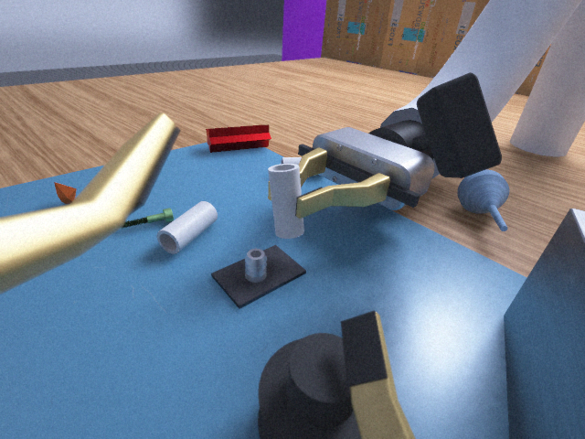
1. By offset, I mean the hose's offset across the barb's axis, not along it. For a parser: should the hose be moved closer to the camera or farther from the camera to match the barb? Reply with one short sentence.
It should be moved closer to the camera.
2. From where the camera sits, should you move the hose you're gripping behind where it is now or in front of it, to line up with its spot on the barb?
In front
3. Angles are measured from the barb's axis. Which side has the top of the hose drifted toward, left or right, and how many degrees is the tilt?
Left, 8°
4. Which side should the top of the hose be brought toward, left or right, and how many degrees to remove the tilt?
Right, 8°
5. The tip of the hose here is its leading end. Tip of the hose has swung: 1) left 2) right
2
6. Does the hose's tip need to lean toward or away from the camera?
It needs to lean away from the camera.
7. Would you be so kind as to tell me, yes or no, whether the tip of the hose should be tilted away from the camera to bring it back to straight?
Yes
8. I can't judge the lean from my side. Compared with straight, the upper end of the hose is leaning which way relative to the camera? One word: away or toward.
away
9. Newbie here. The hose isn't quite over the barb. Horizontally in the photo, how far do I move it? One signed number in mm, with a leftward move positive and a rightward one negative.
+22.4 mm
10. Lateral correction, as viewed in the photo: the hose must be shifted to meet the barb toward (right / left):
Left
